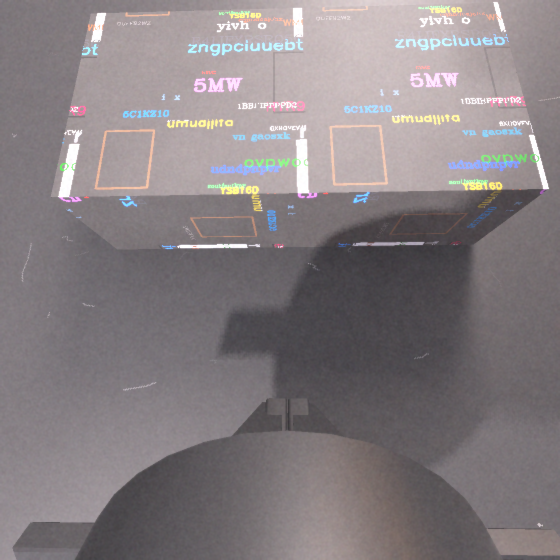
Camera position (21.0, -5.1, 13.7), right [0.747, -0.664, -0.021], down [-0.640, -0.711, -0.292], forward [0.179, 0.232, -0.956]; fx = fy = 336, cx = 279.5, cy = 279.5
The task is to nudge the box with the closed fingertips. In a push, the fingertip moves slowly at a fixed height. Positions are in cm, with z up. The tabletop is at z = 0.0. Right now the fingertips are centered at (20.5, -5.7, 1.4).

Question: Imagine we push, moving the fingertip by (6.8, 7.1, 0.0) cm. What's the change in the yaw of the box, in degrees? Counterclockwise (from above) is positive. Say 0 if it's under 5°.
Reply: 0

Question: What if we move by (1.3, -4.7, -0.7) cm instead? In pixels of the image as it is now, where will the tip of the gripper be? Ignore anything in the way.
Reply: (408, 488)

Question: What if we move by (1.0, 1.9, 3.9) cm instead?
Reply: (268, 329)

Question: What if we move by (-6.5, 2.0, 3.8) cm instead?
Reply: (0, 555)
